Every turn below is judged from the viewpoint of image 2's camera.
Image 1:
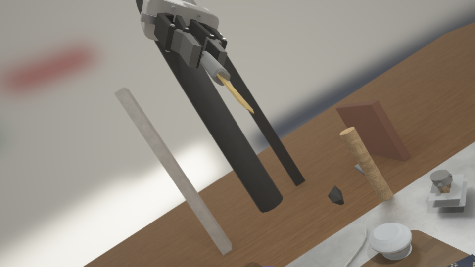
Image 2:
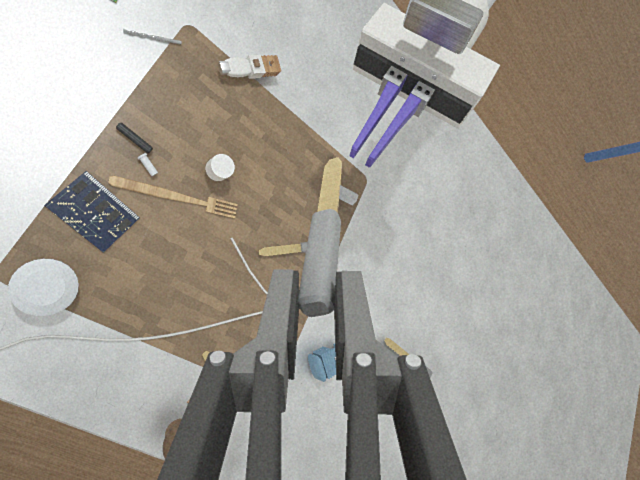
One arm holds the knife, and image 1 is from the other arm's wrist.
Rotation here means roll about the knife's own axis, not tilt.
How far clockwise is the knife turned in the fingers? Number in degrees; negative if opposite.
-22

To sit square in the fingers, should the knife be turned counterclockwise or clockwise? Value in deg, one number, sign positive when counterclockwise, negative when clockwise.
-22
